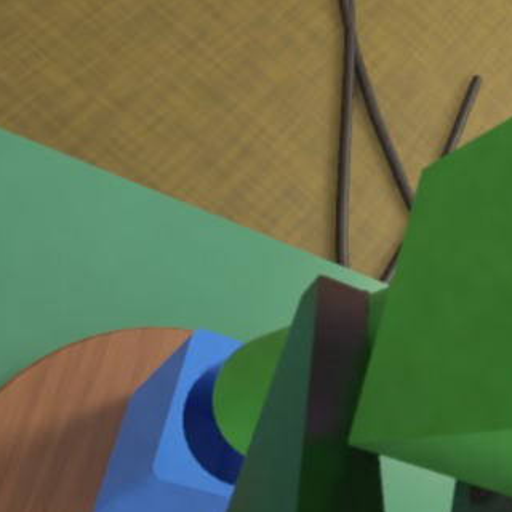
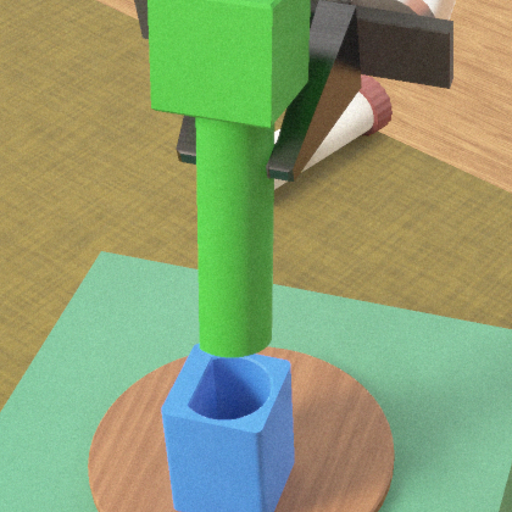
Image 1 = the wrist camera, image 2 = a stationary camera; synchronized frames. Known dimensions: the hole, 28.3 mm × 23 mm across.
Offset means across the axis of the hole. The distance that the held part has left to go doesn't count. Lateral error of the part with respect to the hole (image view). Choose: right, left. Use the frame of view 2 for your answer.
Right
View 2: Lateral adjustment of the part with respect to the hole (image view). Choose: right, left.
Left
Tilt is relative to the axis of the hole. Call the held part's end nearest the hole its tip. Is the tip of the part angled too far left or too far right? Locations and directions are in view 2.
Too far left
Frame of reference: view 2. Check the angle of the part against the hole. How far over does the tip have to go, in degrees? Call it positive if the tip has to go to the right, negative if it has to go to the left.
+4°
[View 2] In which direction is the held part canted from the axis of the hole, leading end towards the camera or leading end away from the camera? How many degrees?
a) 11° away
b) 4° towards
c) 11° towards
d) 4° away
c
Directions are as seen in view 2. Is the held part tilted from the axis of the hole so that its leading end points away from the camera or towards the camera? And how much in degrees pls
11° towards
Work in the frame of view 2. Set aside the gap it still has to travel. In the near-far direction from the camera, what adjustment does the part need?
Move it nearer the camera.
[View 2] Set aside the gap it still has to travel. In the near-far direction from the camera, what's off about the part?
It's too far from the camera.
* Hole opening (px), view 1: [248, 420]
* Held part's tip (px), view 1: [275, 398]
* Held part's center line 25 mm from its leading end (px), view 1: [326, 386]
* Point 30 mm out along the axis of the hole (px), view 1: [306, 380]
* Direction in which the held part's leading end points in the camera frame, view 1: [-0.54, 0.22, 0.82]
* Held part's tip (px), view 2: [232, 336]
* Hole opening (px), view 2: [227, 386]
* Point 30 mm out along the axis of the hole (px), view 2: [221, 318]
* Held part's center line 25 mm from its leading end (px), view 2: [232, 266]
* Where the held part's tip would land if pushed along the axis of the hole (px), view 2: [235, 383]
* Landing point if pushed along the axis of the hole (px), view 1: [236, 425]
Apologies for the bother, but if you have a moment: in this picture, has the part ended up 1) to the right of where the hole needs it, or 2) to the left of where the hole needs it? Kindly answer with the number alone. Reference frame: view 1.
2
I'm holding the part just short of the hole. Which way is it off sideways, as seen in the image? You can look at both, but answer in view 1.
Left.
